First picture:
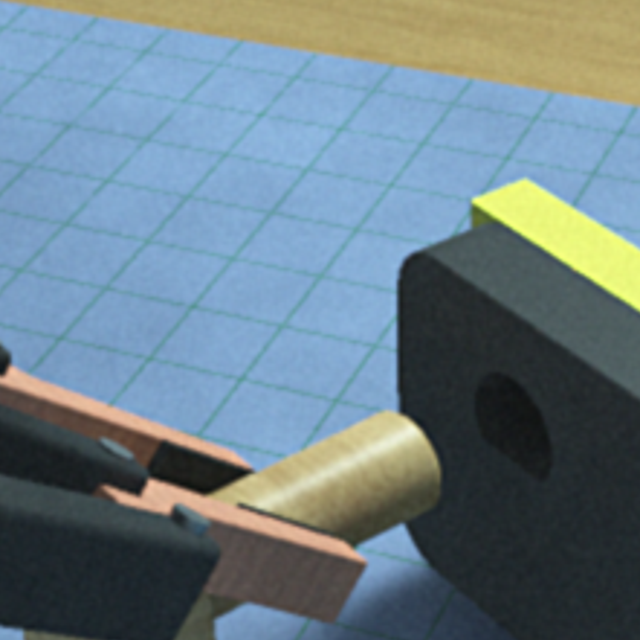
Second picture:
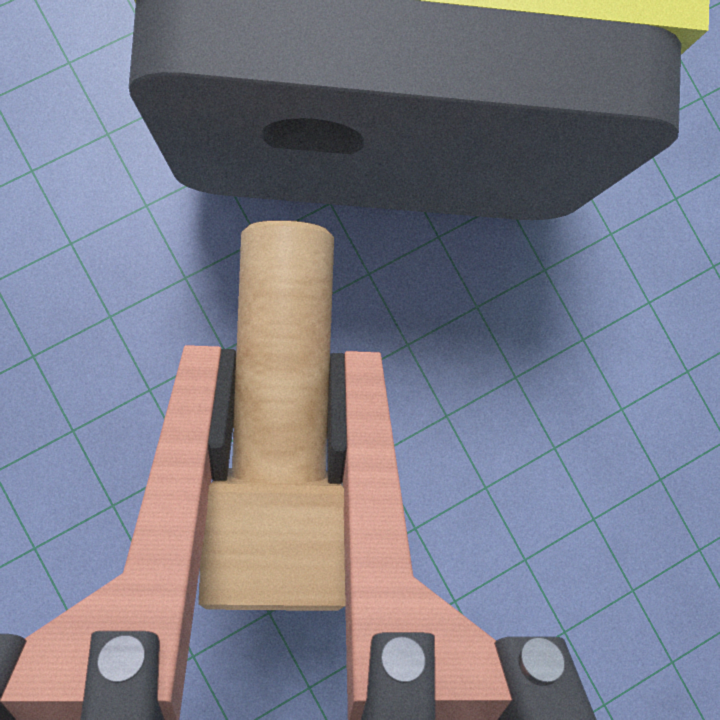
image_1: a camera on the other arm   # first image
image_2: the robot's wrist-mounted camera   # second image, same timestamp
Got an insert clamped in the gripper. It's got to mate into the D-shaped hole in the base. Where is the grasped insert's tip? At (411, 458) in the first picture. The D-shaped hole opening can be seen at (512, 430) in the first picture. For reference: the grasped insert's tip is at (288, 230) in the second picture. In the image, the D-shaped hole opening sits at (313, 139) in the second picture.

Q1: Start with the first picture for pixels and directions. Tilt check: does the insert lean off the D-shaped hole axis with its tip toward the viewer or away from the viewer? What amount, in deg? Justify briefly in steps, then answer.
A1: If it were straight, the insert would be seen about 61° from end-on
It's seen about 61° from end-on
Its rear end leans 61 - 61 = 0°
Answer: 0 degrees
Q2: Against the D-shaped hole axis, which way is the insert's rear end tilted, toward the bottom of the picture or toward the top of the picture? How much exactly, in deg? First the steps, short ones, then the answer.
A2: Tip at (411, 458)
50 mm back along its center line: (96, 615)
If it were straight, that would be at (89, 601)
The difference has a component of 15.3 px toward the bottom of the picture
At about 8.12 px/mm, that's 15.3 / 8.12 = 1.9 mm
Its rear end leans asin(1.9 / 50) = 2° that way, so its tip points toward the top of the picture
Answer: 2 degrees down
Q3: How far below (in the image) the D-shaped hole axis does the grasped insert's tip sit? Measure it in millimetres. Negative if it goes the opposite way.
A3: -2.1
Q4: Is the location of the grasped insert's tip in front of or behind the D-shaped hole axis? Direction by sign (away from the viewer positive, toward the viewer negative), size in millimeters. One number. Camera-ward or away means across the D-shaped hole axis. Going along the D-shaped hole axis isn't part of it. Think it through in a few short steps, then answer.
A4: The first picture: tip at (411, 458), D-shaped hole at (512, 430)
The second picture: tip at (288, 230), D-shaped hole at (313, 139)
Let g be the gap along the axis, d the offset away from the first picture's camera, and s the offset downward in the first picture
s ≈ -2.1 mm
In the first picture it looks 13.9 mm out along the axis: 0.85 g + 0.52 d = 13.9
In the second picture it looks -3.0 mm across the axis (right is positive): -0.73 d + 0.68 s = -3.0
Solving: g = 15.0 mm, d = 2.2 mm
Answer: 2.2
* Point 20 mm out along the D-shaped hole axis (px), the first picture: (394, 483)
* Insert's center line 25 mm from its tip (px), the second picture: (282, 389)
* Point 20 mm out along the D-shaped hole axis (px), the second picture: (304, 263)
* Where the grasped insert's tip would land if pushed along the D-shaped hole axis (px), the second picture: (294, 137)
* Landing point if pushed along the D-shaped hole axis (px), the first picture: (498, 419)
